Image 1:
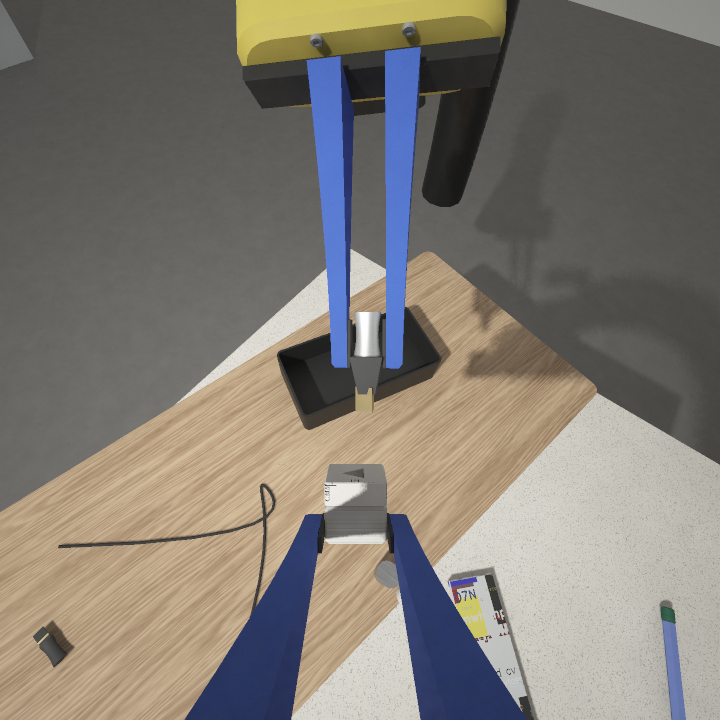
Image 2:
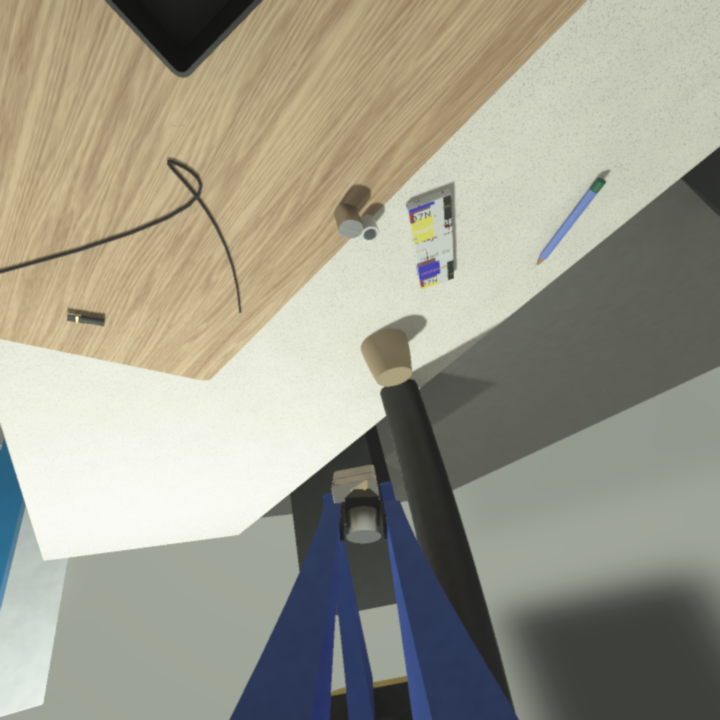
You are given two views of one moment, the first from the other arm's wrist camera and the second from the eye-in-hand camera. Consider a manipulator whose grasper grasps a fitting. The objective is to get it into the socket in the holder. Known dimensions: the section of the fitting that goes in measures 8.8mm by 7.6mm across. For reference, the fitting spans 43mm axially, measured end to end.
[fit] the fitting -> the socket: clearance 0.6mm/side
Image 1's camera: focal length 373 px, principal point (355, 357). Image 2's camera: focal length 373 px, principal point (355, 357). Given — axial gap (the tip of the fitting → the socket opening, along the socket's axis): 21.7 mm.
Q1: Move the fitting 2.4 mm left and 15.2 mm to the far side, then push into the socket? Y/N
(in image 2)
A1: No. Twist the fitting 9° counterclockwise, as seen from its back end. Then make that move, and push it straight in.
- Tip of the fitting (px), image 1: (367, 411)
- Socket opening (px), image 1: (355, 472)
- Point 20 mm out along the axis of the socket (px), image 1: (355, 422)
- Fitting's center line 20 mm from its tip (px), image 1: (367, 365)
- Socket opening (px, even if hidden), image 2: (357, 502)
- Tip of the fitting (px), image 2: (361, 489)
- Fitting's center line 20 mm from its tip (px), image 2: (362, 508)
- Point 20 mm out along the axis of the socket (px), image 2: (357, 520)
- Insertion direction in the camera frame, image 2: [0.00, -0.03, 1.00]
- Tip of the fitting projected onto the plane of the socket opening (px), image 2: (361, 472)
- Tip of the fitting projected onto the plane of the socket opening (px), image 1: (367, 460)
